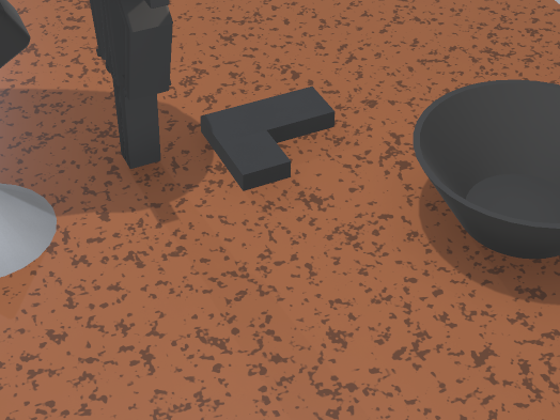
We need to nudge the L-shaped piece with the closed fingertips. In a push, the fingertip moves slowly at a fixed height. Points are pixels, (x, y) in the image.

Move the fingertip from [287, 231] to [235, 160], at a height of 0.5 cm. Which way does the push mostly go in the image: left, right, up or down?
up

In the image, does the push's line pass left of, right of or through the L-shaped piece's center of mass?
Left of it

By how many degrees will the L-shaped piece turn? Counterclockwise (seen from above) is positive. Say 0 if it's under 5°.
-17
